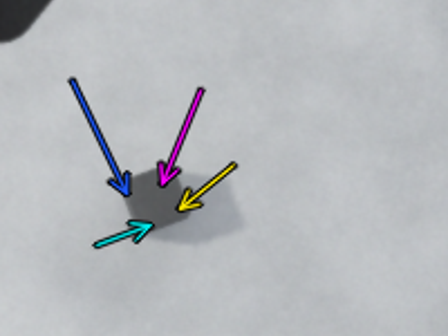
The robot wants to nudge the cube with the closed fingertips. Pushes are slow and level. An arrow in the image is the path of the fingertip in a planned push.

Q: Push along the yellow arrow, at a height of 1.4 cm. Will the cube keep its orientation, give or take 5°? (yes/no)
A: no
